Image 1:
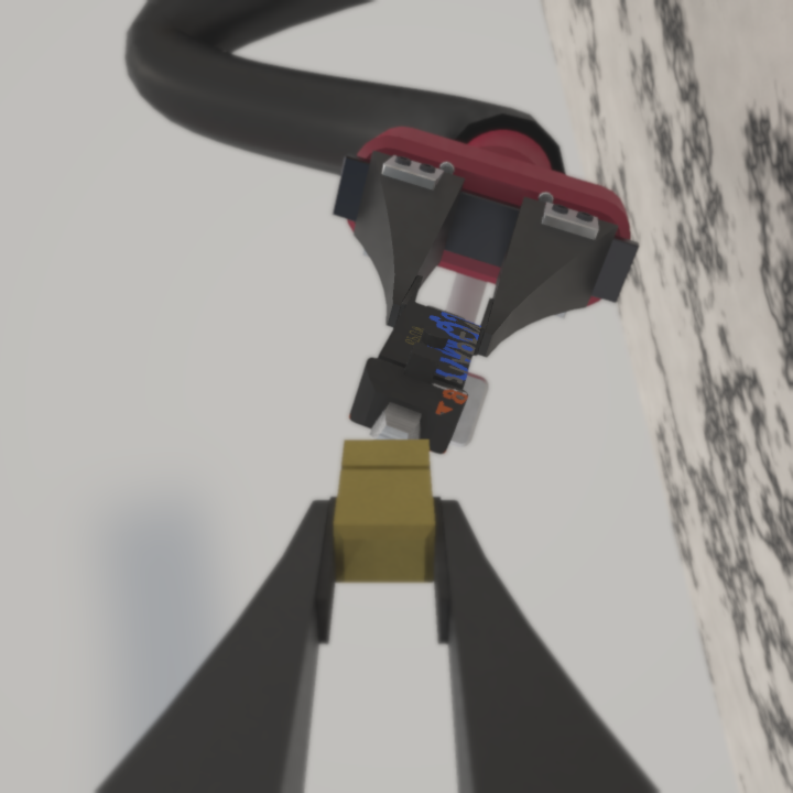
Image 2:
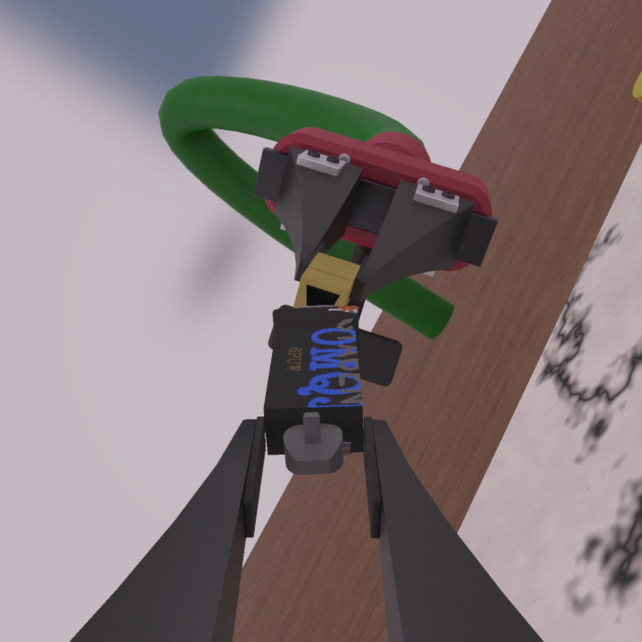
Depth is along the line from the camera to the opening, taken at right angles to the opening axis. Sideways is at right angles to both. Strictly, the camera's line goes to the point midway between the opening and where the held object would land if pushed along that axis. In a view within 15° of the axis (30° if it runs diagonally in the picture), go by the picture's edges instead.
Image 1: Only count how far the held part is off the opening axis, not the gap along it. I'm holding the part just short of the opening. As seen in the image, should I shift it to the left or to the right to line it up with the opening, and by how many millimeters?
To the left, 1.2 mm
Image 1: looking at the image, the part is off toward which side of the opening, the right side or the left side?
the right side
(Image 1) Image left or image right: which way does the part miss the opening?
Image right
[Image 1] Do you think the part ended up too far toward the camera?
No
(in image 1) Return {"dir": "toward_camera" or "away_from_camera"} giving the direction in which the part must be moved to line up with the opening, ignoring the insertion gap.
{"dir": "toward_camera"}
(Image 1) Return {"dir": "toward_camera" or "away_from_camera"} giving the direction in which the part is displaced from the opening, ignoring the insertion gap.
{"dir": "away_from_camera"}
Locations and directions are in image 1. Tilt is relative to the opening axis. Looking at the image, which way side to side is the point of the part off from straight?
Left
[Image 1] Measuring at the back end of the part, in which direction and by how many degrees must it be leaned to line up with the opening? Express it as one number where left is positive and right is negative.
+11°
